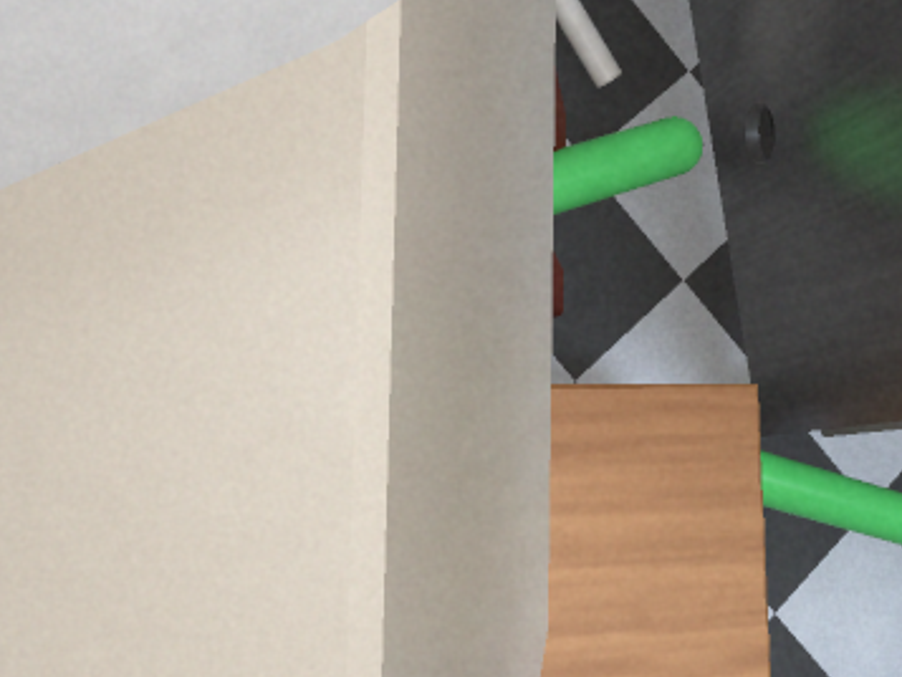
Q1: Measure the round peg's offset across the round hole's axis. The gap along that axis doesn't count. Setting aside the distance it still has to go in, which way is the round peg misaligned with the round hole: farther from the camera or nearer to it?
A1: Farther
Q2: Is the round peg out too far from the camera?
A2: Yes
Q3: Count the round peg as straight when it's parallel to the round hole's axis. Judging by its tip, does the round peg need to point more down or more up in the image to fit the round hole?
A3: down
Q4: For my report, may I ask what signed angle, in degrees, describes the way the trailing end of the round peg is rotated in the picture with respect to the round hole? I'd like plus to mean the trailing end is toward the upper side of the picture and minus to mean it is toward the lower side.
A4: -12°
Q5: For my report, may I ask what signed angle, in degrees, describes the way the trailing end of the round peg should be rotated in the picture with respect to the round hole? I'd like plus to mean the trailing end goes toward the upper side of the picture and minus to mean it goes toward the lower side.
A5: +12°
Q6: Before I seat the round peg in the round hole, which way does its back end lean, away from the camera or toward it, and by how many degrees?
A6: Toward the camera, by 3 degrees.
